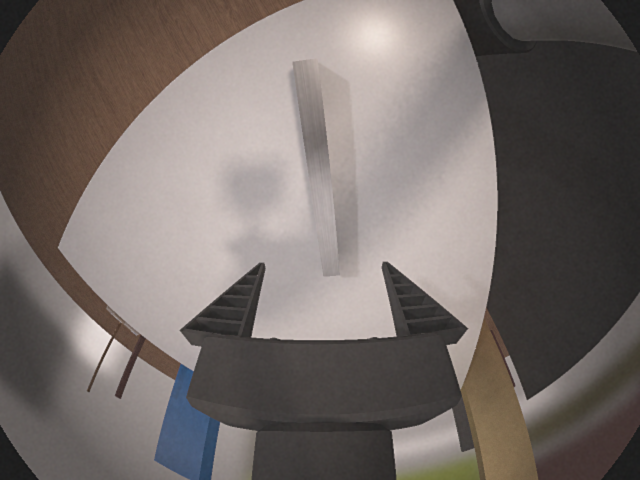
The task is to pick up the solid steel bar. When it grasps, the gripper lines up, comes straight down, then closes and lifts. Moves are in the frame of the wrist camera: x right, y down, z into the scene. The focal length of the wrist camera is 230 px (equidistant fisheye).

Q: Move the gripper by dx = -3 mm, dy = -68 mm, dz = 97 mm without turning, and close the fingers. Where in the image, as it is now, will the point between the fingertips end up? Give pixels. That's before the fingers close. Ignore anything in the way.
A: (319, 185)

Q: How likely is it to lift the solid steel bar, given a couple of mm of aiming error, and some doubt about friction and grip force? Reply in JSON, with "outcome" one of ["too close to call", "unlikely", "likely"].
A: {"outcome": "likely"}
